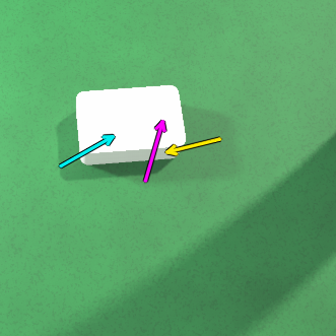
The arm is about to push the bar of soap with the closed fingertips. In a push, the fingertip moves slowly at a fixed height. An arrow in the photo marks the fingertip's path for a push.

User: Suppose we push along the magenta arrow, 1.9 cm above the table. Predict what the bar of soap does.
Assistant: It slides, and turns counterclockwise by about 35° (seen from above).
